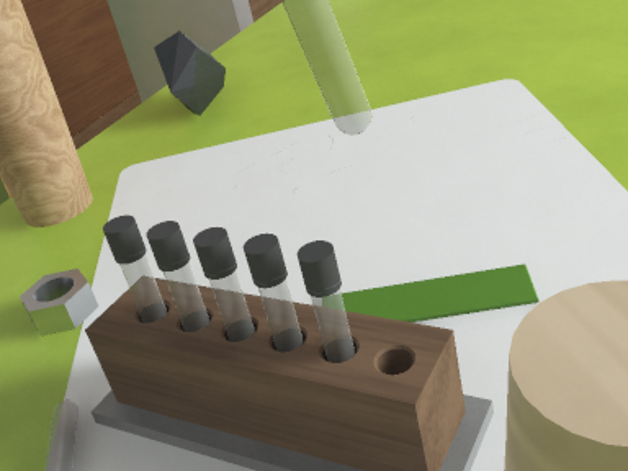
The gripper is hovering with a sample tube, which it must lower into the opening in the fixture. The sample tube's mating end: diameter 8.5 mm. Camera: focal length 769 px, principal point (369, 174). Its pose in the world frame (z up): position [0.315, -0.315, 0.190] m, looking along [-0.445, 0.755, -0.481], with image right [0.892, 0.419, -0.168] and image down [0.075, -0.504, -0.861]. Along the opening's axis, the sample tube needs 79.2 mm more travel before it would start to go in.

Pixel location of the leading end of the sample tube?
(358, 130)
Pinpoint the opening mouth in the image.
(394, 359)
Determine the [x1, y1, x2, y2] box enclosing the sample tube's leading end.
[350, 125, 367, 136]
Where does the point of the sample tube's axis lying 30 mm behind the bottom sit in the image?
(308, 9)
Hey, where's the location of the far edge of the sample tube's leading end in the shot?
(357, 126)
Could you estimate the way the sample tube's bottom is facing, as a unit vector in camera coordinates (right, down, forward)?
[0.32, 0.76, 0.57]
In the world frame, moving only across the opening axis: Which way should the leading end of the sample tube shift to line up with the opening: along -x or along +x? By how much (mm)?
-x, 9.4 mm
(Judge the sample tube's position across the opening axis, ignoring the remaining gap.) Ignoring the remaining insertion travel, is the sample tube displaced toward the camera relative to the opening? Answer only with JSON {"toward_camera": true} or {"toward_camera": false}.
{"toward_camera": true}
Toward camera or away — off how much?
14.0 mm toward the camera.
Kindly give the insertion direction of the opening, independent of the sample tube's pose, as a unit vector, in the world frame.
[0.00, 0.00, -1.00]
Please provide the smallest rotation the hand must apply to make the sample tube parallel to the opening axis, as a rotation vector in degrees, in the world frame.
[-11, 5, 0]
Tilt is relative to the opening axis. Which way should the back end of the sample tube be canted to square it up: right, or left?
It should be canted right.
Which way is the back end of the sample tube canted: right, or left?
It's canted left.
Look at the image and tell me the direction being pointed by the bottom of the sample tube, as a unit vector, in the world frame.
[0.09, 0.18, -0.98]
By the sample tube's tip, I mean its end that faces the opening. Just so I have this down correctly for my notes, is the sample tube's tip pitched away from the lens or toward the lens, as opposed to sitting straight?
Away
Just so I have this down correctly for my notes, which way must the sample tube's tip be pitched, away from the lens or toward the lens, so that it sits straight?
Toward
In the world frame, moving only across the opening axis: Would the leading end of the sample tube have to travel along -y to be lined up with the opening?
No
